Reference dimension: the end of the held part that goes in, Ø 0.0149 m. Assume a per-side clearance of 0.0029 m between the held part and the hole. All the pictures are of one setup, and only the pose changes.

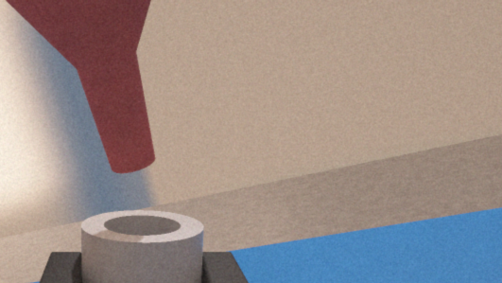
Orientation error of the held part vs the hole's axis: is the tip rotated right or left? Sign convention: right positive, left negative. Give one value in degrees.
14
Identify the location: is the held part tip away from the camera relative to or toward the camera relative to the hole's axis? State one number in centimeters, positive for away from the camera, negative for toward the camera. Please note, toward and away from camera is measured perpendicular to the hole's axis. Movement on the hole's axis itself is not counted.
0.13
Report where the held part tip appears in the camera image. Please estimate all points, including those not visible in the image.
(133, 163)
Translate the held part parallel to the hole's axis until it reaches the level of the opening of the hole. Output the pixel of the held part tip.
(132, 223)

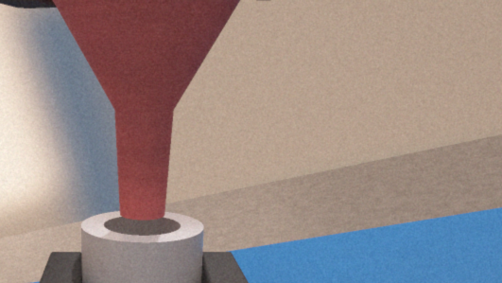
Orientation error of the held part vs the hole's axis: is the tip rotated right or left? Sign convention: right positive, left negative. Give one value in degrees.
0
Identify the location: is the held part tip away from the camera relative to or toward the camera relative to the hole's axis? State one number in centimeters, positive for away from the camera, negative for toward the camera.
0.00
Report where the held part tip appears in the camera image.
(142, 214)
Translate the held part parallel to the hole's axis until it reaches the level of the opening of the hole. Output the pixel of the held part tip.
(142, 224)

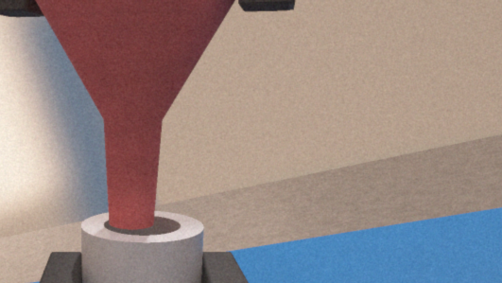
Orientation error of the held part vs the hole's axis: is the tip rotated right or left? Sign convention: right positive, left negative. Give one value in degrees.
0
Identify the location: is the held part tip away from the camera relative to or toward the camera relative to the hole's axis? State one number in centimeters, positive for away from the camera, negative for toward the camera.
-0.02
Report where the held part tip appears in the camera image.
(131, 223)
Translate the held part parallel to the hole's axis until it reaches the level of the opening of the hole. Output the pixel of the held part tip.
(131, 224)

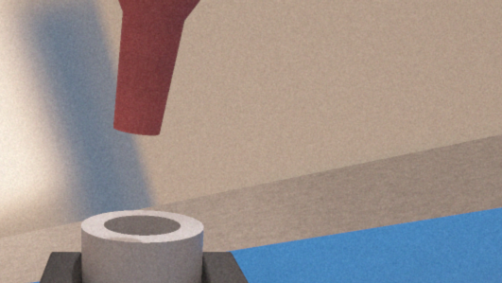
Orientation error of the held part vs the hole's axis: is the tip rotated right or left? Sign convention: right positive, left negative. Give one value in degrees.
-8
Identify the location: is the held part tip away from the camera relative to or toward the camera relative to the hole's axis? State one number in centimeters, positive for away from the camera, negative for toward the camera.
-0.06
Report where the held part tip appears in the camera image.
(136, 130)
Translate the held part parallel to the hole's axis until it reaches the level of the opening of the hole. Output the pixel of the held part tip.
(135, 225)

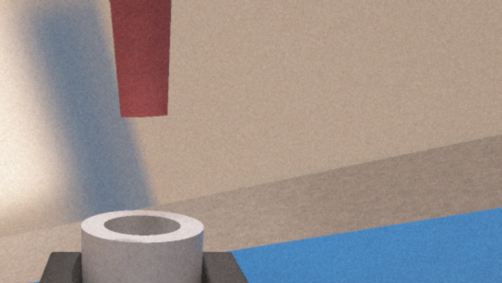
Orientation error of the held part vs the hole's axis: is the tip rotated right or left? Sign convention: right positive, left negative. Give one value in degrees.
3
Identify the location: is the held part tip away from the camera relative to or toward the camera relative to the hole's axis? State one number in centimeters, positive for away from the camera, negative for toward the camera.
0.04
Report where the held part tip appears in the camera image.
(144, 115)
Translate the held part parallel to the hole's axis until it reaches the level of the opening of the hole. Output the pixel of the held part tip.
(142, 224)

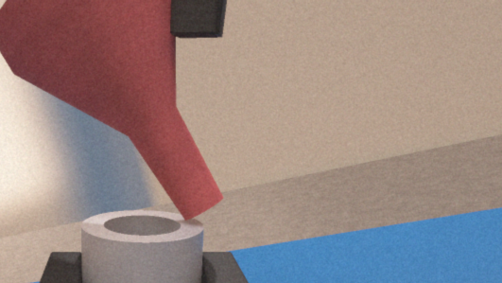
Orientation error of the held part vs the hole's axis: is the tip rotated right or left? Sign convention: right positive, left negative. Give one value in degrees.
33
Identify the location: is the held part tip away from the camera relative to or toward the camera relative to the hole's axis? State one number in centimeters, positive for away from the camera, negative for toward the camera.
0.45
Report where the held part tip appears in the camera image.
(204, 208)
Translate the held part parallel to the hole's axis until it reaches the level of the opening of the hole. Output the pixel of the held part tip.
(203, 222)

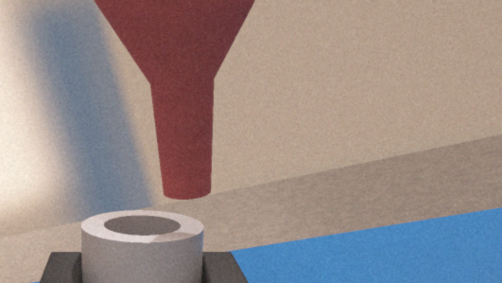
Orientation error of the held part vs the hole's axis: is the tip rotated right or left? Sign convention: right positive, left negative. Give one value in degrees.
5
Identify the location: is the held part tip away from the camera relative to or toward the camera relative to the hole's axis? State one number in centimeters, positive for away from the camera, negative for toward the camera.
-0.47
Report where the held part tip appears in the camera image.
(187, 192)
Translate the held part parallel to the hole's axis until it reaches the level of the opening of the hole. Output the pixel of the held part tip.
(185, 230)

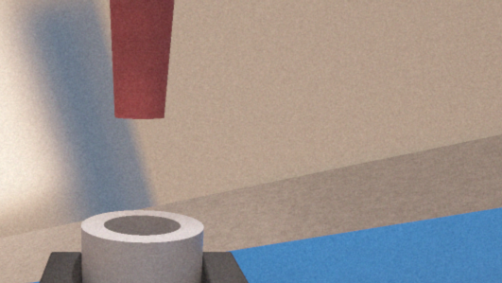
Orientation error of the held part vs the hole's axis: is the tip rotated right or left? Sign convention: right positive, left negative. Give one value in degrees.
0
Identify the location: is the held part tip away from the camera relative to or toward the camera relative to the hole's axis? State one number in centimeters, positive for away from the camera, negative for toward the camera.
-0.73
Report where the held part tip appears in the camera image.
(139, 117)
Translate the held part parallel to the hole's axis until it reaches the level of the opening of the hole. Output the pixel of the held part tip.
(137, 232)
